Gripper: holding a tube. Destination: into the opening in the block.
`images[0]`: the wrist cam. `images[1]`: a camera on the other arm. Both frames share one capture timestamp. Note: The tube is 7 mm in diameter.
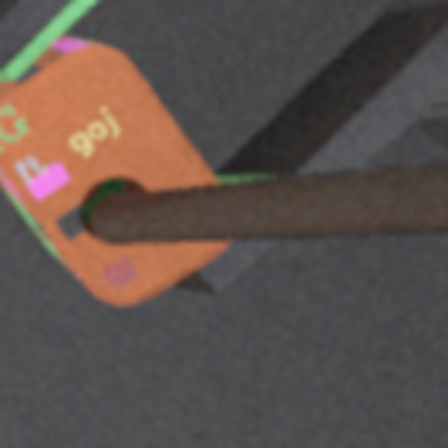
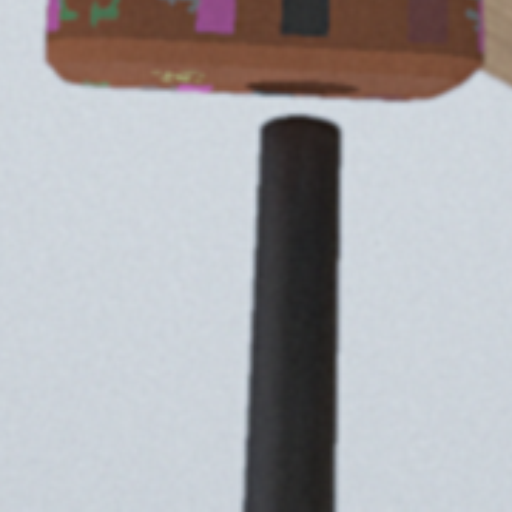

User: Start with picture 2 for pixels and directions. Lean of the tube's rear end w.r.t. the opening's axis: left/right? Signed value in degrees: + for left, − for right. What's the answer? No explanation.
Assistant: 0

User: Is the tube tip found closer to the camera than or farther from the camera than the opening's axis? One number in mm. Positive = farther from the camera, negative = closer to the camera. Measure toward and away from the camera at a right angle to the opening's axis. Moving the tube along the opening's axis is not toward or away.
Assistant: 1.0

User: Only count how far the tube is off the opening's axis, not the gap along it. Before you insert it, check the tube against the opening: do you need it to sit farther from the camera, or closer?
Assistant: Closer

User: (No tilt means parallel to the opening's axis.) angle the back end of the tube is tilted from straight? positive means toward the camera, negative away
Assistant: +18°

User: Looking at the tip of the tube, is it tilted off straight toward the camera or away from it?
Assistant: Away
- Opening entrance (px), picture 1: (116, 210)
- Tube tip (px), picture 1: (116, 220)
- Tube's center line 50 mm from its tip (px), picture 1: (358, 202)
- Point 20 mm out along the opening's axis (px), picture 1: (156, 239)
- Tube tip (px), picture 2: (300, 131)
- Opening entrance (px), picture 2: (302, 87)
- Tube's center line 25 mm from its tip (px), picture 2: (291, 441)
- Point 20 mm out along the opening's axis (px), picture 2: (295, 338)
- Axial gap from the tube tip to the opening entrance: 3.5 mm
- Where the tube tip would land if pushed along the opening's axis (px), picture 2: (301, 89)
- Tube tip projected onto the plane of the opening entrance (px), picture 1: (110, 215)

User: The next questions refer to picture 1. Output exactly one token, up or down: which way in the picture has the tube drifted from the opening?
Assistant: down

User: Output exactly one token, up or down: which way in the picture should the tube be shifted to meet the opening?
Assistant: up

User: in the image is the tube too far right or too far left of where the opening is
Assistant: too far left
